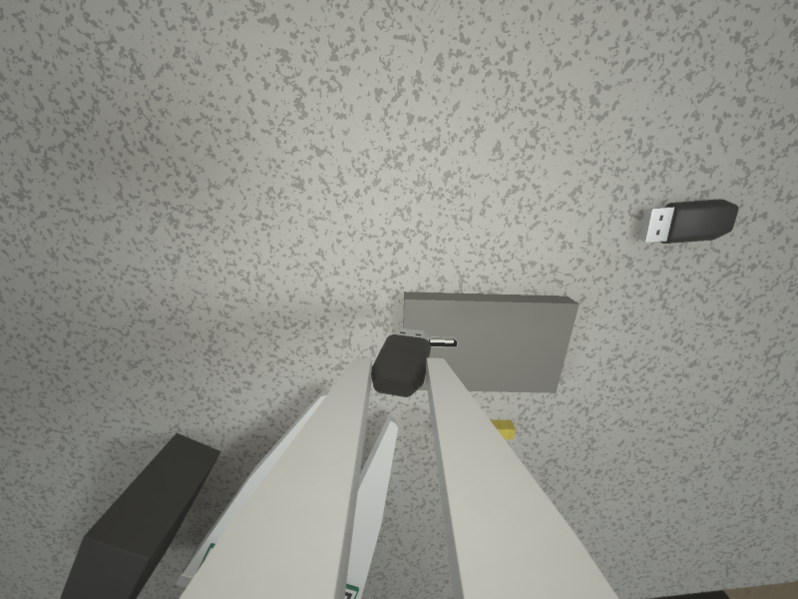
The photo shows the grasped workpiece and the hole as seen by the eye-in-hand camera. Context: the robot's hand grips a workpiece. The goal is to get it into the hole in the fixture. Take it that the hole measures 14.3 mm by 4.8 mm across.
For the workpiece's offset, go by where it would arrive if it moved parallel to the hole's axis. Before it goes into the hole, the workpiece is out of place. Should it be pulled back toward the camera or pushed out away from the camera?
Pushed out
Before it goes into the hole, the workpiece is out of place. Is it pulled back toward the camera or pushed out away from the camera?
Pulled back
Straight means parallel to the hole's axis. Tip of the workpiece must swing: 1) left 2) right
1
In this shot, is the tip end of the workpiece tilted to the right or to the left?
It's tilted to the right.
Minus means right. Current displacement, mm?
12.3 mm
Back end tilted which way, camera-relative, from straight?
Toward the camera.
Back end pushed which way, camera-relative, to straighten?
Away from the camera.
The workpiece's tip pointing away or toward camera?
away
